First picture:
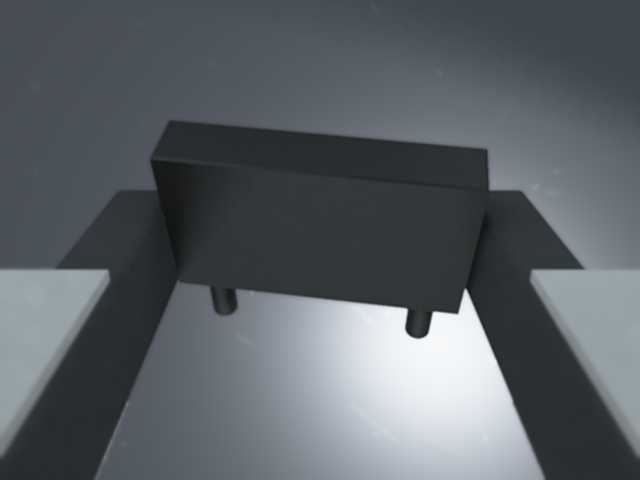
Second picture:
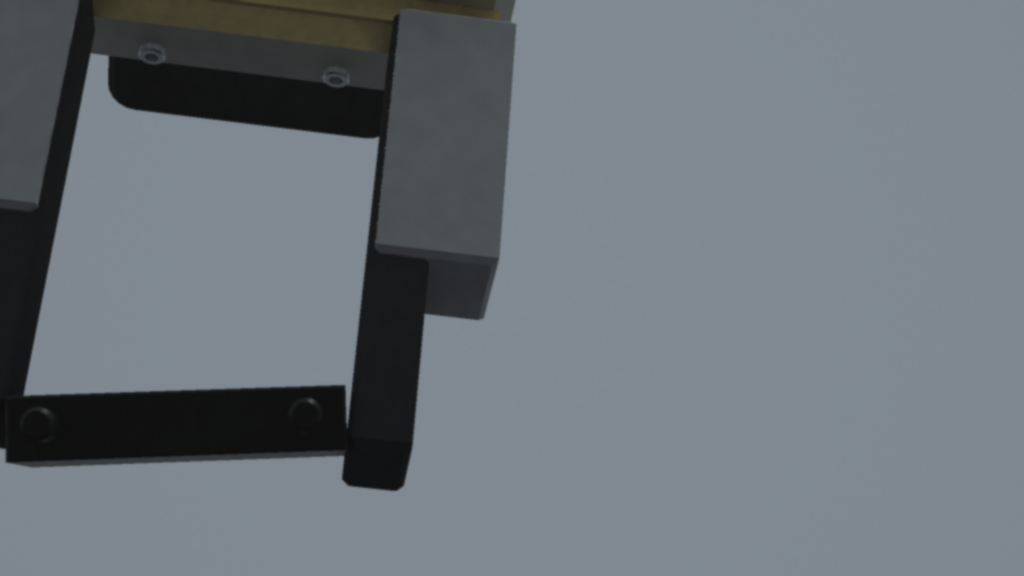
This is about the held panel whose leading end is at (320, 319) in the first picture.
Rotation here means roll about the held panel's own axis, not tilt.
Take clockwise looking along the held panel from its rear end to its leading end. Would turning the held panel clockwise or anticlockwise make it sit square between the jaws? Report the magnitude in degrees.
8.4 degrees anticlockwise

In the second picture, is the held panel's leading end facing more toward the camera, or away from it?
toward
